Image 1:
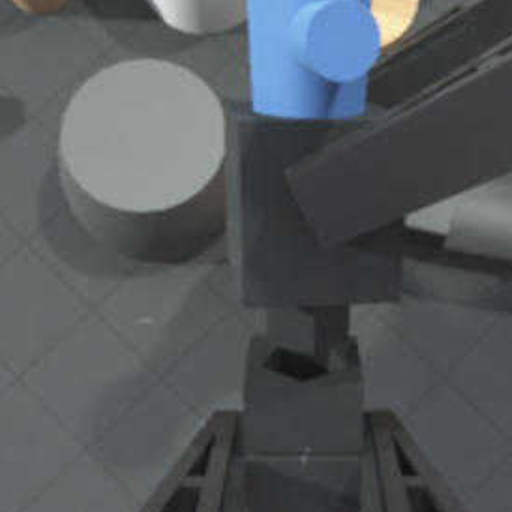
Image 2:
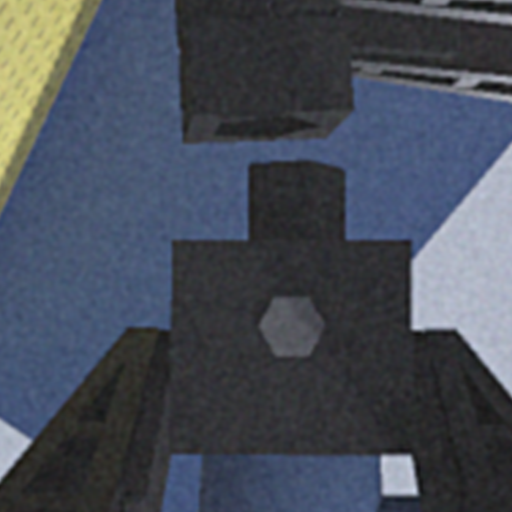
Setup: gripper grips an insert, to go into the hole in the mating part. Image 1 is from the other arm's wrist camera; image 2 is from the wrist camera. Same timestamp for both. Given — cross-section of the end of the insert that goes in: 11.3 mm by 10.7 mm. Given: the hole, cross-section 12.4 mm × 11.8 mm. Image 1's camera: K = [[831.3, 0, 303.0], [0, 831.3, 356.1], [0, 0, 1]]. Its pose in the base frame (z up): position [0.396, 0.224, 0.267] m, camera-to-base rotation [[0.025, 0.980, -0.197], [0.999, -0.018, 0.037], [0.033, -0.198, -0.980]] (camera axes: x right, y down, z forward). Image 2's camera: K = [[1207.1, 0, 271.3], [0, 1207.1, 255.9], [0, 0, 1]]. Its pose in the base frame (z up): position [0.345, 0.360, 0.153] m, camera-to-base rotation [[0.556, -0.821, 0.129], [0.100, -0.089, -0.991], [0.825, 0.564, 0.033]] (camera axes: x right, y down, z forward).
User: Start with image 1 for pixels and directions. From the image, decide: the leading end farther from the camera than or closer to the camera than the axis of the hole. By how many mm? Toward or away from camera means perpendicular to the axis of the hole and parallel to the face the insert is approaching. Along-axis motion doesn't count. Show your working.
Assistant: Image 1: leading end at x=306, y=339, hole at x=303, y=360
Image 2: leading end at x=292, y=167, hole at x=264, y=128
Let g be the gap along the axis, d the offset away from image 1's camera, and s the offset to the right in image 1
s ≈ 0.4 mm
In image 1 it looks 2.9 mm out along the axis: 0.9 g + 0.45 d = 2.9
In image 2 it looks 2.8 mm across the axis (right is positive): -0.99 d + 0.15 s = 2.8
Solving: g = 4.6 mm, d = -2.8 mm
Answer: Closer, 2.8 mm
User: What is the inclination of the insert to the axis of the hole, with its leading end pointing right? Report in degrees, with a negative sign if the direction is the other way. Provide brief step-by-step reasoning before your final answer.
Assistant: Leading end at x=306, y=339
30 mm back along its center line: x=308, y=116
If it were straight, that would be at x=306, y=118
The difference has a component of 1.3 px right
At about 8.05 px/mm, that's 1.3 / 8.05 = 0.2 mm
Its back end leans asin(0.2 / 30) = 0° that way
Answer: 0
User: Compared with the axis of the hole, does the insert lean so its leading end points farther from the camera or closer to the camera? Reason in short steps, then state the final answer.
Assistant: If it were straight, the insert would be seen about 65° from end-on
It's seen about 69° from end-on
Its back end leans 69 - 65 = 4° farther from the camera, so its leading end points closer to the camera
Answer: Closer
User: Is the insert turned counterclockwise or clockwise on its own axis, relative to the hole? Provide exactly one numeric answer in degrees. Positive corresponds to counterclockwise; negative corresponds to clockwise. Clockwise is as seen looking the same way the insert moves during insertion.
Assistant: +9
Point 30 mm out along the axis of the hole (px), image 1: x=303, y=151
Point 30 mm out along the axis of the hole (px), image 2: x=281, y=399
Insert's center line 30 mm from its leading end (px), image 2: x=291, y=442
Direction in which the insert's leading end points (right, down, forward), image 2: [0.01, -1.00, 0.10]
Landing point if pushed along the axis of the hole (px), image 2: x=289, y=126
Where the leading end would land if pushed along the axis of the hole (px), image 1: x=306, y=369
